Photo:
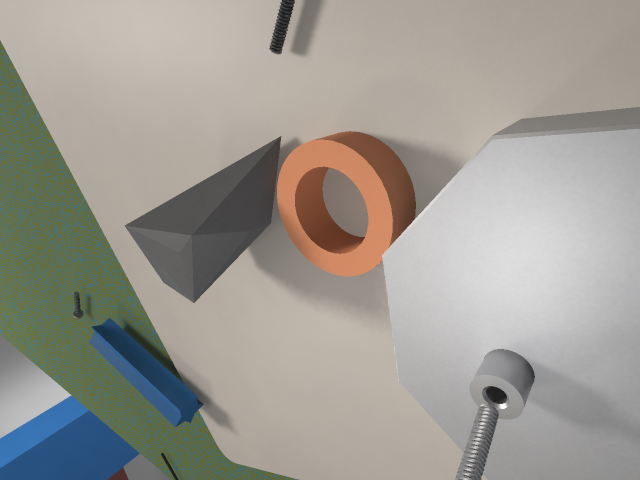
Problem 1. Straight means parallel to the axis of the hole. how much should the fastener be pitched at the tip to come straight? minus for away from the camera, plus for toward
-2.4°
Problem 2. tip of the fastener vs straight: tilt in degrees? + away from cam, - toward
-2.4°
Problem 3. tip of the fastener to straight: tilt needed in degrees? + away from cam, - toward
+2.4°
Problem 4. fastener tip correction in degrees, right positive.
5.2
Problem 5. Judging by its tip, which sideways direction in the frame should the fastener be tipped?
Right
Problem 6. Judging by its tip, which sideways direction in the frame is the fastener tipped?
Left
